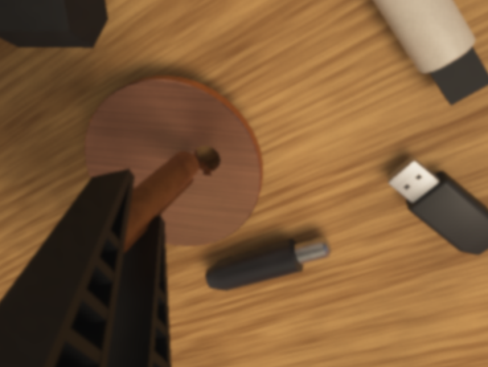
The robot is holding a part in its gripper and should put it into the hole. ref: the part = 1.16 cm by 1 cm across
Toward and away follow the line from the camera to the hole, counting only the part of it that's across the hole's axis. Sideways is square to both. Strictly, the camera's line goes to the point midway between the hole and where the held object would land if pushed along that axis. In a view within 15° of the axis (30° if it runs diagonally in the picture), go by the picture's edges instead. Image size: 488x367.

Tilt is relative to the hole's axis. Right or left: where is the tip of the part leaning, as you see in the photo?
right
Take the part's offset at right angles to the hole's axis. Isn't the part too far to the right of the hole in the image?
No
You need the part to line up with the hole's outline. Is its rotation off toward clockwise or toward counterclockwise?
It's off toward counterclockwise.
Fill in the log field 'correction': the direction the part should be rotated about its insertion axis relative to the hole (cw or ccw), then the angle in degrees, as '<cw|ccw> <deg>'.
cw 15
